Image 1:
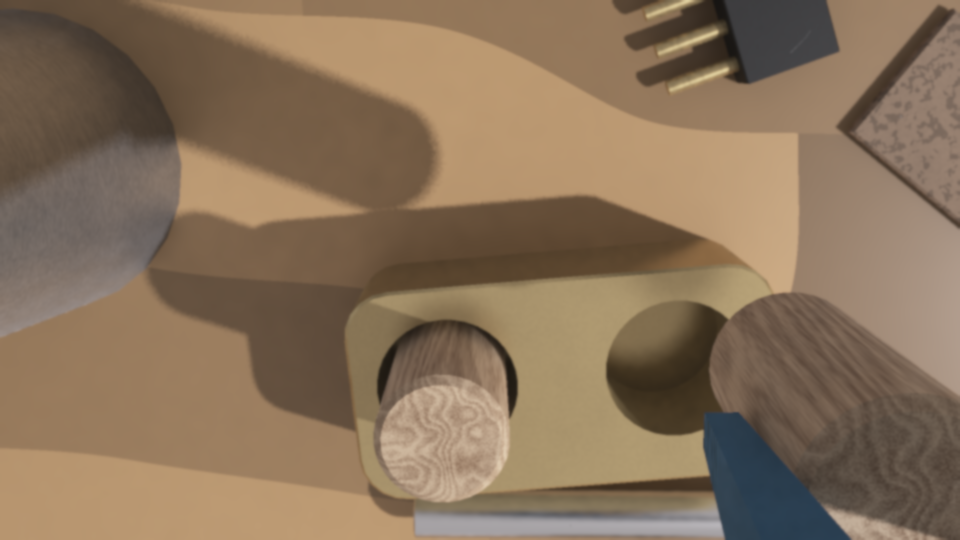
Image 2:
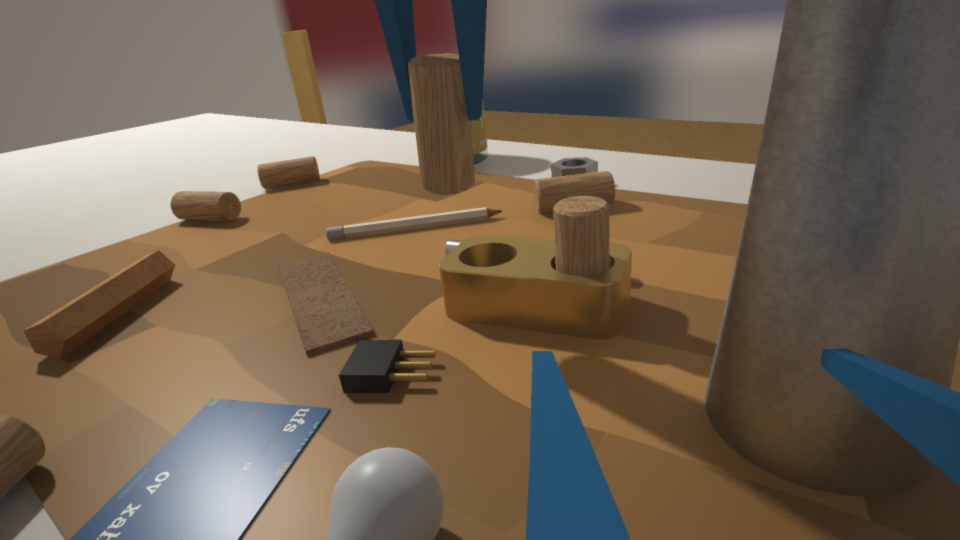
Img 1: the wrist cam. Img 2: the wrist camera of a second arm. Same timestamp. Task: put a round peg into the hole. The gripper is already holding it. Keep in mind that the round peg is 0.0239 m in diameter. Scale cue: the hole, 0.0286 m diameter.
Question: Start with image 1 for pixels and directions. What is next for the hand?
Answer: Tilt the round peg's rear end 4.5° right and 2.6° toward the bottom of the picture, pivoting on its leading end. Move the round peg 8.6 mm left and 13.9 mm toward the bottom of the picture. Then push it straight in.
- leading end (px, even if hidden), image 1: (785, 364)
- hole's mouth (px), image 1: (676, 369)
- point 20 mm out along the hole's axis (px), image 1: (699, 405)
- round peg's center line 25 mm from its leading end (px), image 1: (831, 417)
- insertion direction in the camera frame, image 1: [0.00, -0.23, 0.97]
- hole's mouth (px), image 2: (487, 254)
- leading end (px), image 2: (448, 185)
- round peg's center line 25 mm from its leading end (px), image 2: (443, 129)
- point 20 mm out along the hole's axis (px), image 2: (483, 215)
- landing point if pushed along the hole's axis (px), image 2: (458, 264)
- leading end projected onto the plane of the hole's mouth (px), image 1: (723, 302)
